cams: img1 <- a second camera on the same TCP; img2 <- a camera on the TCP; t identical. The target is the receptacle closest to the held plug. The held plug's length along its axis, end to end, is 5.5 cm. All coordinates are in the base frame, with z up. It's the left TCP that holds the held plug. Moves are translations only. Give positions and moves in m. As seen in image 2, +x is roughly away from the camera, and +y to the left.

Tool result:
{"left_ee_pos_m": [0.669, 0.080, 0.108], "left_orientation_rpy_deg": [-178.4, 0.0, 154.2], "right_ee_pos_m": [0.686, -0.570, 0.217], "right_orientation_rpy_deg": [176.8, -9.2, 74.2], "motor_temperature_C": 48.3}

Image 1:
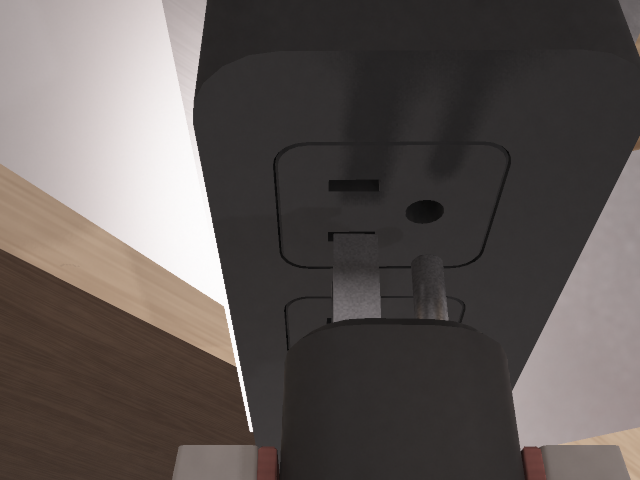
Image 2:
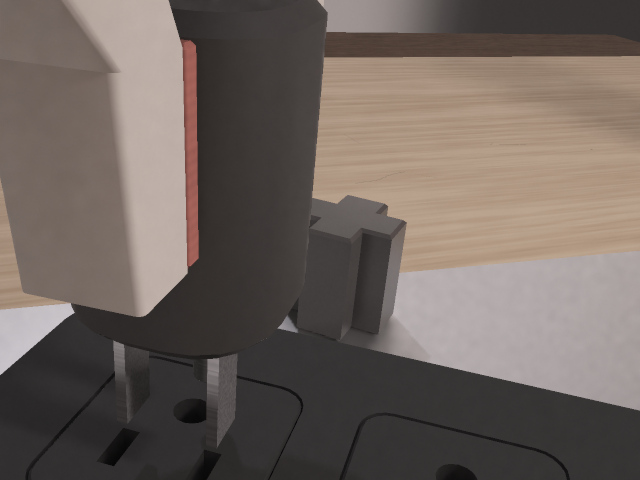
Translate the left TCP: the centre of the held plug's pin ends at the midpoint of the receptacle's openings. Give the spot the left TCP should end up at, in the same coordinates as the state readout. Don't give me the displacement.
[0.670, 0.082, 0.101]
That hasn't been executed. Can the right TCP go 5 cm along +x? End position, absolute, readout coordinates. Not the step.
[0.736, -0.570, 0.217]
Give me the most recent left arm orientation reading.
[-178.4, 0.0, 154.2]
